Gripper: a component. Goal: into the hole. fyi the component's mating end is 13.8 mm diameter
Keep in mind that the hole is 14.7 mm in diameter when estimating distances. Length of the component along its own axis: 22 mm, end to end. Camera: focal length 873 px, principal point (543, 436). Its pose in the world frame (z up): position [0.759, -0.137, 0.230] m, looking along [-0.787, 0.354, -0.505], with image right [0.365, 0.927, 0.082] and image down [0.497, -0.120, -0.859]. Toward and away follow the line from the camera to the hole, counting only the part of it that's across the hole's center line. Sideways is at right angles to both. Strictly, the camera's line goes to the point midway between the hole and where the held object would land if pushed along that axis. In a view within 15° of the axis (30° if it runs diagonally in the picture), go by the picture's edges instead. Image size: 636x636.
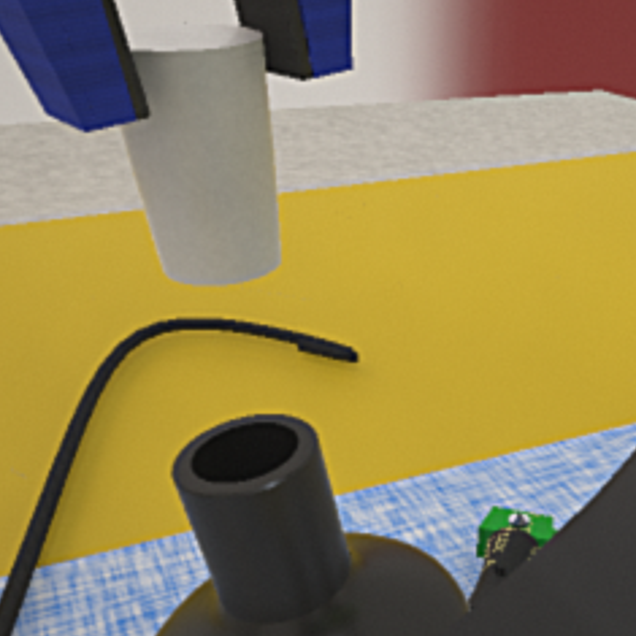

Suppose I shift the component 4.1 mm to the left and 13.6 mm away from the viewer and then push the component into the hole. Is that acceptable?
No. Swing the component's tail end 6 deg to the left, pivoting on its tip. Then make that move, and push it straight in.
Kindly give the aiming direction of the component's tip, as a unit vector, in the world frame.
[-0.03, 0.07, -1.00]
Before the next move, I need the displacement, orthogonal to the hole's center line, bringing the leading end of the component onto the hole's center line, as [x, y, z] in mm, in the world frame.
[-13.4, -4.7, -0.7]
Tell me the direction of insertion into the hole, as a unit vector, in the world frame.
[0.00, 0.17, -0.99]
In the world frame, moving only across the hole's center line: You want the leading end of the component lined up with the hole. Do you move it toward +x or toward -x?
-x
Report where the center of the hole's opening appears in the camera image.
(245, 451)
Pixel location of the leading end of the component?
(223, 262)
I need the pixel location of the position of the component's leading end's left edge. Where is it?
(162, 270)
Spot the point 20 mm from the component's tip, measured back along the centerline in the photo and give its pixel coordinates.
(186, 64)
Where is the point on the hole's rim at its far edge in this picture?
(238, 425)
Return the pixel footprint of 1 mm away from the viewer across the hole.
3.8
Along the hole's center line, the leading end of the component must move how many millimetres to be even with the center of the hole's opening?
31.8 mm
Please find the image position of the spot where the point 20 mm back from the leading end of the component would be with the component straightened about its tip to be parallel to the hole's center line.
(164, 65)
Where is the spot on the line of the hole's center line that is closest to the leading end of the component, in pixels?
(173, 232)
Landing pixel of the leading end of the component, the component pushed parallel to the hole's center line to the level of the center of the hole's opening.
(292, 495)
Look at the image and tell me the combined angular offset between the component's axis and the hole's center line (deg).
6 deg
